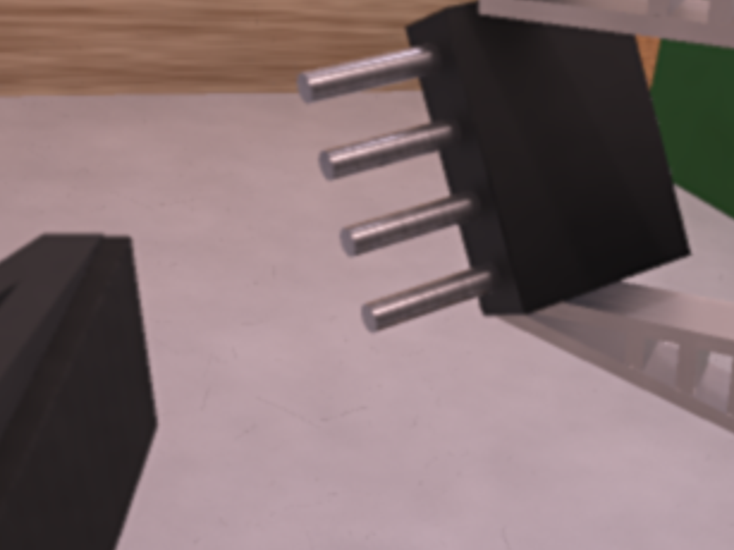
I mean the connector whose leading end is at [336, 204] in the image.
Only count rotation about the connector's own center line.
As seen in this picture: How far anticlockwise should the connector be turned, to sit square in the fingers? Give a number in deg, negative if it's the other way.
-27
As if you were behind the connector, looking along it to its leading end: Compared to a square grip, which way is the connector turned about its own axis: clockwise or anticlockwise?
clockwise
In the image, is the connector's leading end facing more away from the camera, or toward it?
toward
